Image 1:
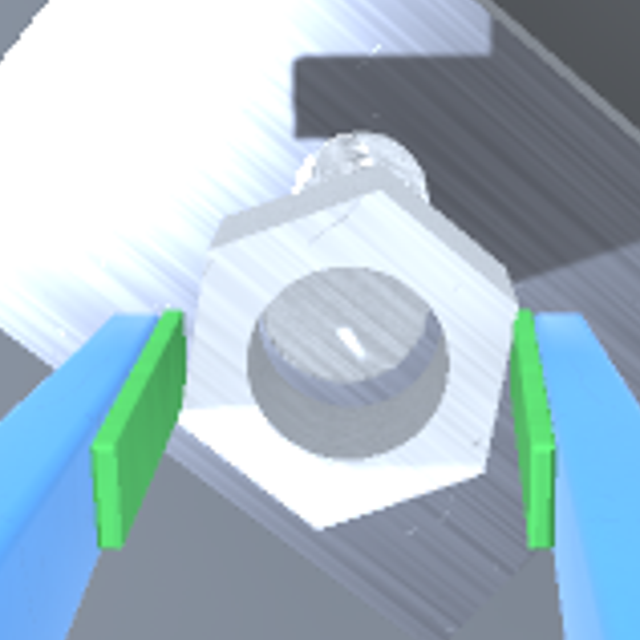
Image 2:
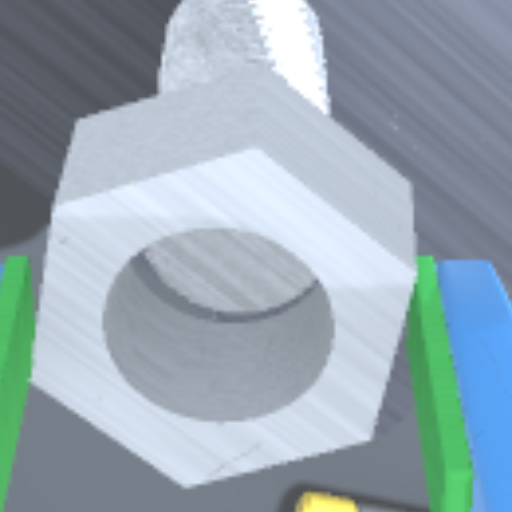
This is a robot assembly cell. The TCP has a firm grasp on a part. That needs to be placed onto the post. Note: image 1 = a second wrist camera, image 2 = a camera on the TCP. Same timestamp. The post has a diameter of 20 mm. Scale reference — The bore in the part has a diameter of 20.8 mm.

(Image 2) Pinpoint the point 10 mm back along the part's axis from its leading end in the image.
x=223, y=287

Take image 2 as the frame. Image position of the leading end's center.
x=228, y=233

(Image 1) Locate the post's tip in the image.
x=343, y=306

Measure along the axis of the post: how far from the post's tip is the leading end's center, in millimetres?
2.3 mm

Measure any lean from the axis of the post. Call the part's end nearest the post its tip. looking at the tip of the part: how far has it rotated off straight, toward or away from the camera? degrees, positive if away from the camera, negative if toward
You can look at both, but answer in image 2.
-4°

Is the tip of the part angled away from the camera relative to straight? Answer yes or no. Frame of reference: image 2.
no

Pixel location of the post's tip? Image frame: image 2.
x=239, y=231

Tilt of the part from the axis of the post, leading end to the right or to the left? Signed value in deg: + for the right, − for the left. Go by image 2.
+2

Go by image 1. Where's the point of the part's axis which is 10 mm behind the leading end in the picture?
x=349, y=345

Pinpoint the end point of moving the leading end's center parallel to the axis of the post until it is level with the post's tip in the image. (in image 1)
x=351, y=313

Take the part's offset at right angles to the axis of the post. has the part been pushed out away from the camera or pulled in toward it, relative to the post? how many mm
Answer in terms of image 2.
pulled in toward the camera, 0.8 mm

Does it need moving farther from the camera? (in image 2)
Yes.

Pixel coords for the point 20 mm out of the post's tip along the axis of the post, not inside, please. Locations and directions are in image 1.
x=332, y=369

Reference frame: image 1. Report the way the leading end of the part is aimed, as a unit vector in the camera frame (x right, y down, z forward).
[-0.04, -0.25, 0.97]

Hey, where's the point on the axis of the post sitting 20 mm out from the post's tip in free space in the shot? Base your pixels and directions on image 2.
x=236, y=330

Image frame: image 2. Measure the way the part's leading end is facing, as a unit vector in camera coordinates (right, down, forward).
[0.02, -0.57, 0.82]

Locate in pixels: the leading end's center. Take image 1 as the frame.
x=350, y=320

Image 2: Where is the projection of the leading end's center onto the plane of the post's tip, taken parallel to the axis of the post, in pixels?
x=229, y=223
